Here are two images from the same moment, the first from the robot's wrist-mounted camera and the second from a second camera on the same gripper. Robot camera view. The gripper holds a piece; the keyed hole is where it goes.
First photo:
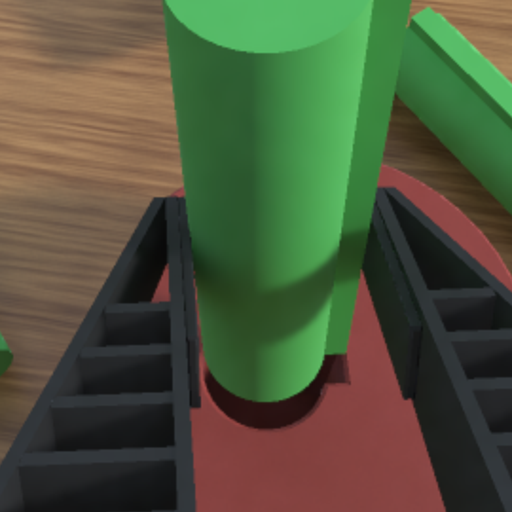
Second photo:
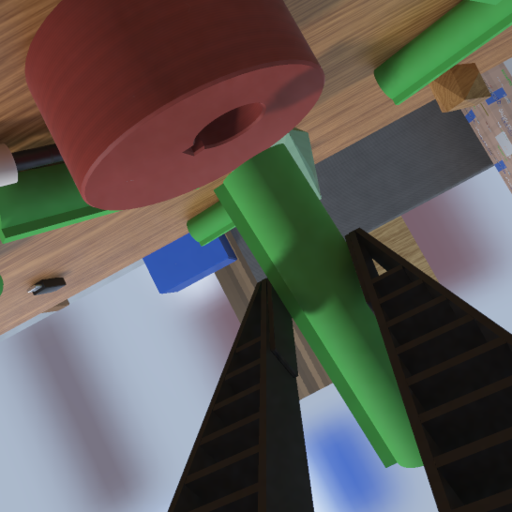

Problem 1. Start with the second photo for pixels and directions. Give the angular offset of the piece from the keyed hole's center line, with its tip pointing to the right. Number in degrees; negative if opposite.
-4

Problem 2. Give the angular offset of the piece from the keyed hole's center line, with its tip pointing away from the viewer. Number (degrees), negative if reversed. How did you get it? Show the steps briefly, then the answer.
If it were straight, the piece would be seen about 76° from end-on
It's seen about 80° from end-on
Its rear end leans 80 - 76 = 4° away from the viewer, so its tip points toward the viewer
Answer: -4

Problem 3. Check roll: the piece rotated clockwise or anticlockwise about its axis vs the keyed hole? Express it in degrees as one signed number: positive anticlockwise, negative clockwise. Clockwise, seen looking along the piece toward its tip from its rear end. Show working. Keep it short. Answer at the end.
Across its tip, its midline runs from [220, 187] to [288, 140]
Matched to the keyed hole, that would run from [220, 187] to [288, 140]
So it's rolled about 0°
Answer: 0

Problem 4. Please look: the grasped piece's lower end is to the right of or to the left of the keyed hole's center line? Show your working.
Tip at [253, 164], keyed hole at [230, 127]
Gap along the axis ≈ 13.0 mm
Pushed straight in, it lands at [233, 125]
Its miss has a component of 3.2 px to the right
Scale that way ≈ 3.47 px/mm
Offset = 3.2 / 3.47 = 0.9 mm
Answer: right
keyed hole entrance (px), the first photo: [264, 367]
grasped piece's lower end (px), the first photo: [263, 343]
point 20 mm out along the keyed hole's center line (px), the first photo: [271, 331]
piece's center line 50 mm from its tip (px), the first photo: [264, 193]
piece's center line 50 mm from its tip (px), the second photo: [347, 313]
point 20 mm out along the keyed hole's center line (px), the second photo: [262, 187]
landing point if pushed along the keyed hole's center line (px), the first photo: [259, 365]

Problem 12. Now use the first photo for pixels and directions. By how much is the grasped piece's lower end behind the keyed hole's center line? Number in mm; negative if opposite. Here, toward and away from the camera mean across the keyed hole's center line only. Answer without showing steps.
0.0
